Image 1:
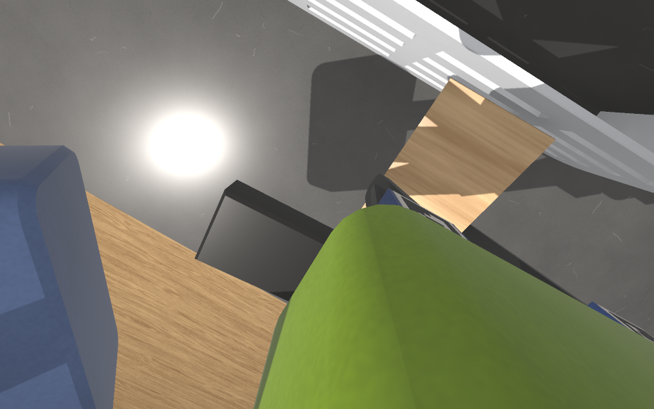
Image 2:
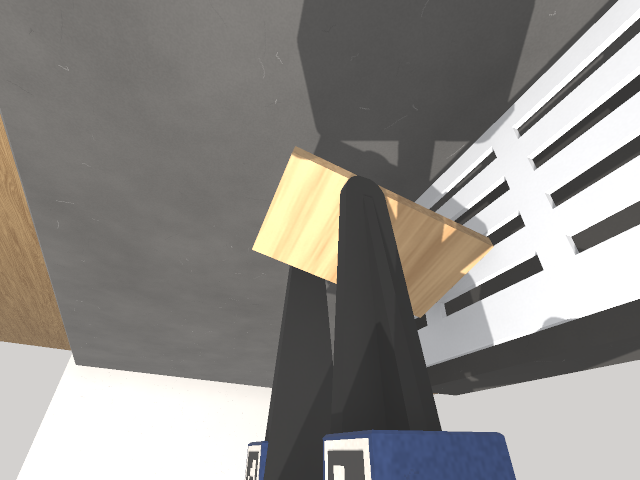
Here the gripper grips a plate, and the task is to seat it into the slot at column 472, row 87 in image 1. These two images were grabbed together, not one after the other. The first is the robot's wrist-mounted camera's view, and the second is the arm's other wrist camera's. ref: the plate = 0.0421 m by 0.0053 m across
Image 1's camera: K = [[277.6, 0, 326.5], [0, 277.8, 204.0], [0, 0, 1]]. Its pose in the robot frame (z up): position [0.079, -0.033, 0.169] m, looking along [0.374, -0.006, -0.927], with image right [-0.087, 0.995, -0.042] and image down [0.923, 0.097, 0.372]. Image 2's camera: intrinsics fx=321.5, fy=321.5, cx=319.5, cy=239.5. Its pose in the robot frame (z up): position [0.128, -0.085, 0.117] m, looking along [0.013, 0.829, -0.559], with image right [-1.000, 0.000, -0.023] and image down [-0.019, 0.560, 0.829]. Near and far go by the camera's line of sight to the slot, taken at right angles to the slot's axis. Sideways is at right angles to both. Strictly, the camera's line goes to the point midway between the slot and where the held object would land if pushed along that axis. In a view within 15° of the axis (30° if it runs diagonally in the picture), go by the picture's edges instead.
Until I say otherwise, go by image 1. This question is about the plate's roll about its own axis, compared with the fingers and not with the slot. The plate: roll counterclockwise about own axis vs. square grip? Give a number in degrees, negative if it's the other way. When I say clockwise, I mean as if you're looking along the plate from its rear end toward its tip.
+16

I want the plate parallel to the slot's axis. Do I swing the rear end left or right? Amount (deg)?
right, 4 degrees

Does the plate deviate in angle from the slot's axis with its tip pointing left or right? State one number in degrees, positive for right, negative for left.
+4

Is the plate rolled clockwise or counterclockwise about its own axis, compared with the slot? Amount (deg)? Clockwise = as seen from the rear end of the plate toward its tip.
counterclockwise, 16 degrees

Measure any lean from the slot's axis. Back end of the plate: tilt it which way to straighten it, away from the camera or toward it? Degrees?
Toward the camera, 11°

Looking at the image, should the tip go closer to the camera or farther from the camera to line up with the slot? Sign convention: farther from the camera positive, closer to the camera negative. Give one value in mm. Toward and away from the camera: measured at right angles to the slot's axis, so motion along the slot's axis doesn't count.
+3.9
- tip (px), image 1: (501, 107)
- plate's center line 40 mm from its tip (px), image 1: (432, 190)
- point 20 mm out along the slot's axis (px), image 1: (440, 134)
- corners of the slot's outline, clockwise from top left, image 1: (422, 59), (427, 57), (521, 115), (512, 113)
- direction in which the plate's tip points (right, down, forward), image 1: [0.43, -0.73, -0.53]
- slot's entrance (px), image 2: (471, 250)
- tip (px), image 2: (452, 281)
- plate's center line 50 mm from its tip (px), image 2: (334, 229)
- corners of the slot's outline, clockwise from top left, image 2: (432, 268), (518, 209), (525, 226), (435, 282)
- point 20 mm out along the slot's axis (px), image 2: (427, 238)
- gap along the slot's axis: 2.5 mm
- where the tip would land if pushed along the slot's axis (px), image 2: (457, 282)
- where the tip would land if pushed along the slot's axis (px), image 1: (505, 100)

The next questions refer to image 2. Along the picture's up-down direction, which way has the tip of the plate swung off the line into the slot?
Downward

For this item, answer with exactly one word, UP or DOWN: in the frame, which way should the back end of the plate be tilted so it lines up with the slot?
DOWN
